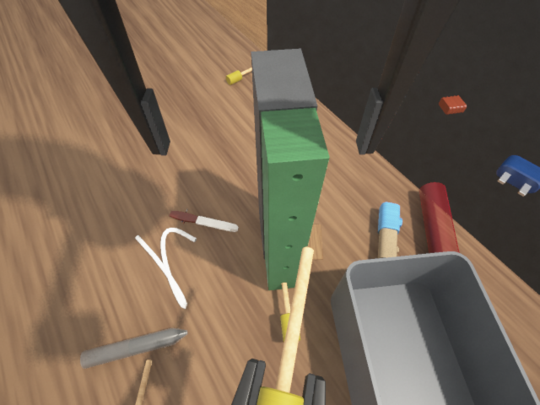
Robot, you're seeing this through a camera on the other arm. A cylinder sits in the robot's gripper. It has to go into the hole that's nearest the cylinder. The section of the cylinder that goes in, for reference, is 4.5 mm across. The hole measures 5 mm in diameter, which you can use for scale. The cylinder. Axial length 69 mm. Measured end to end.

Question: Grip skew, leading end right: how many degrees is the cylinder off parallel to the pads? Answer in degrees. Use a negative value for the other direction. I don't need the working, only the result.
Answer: 0
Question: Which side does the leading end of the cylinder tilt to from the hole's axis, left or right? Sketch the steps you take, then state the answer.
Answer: Leading end at [308, 249]
50 mm back along its center line: [281, 395]
If it were straight, that would be at [337, 399]
The difference has a component of 53.7 px left
At about 3.27 px/mm, that's 53.7 / 3.27 = 16.4 mm
Its tail end leans asin(16.4 / 50) = 19° that way, so its leading end points right
Answer: right
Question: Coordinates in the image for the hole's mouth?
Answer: [297, 177]
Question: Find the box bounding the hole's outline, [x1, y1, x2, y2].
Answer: [292, 174, 303, 180]
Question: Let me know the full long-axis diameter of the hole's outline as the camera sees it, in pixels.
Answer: 11
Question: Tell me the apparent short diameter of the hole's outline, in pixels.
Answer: 6
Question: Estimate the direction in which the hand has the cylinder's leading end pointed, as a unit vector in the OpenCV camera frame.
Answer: [0.23, -0.82, 0.53]
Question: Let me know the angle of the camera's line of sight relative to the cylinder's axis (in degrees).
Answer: 65
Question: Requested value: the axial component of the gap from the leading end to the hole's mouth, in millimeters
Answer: 36.0
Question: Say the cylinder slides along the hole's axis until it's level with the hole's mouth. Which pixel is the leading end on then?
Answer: [294, 176]
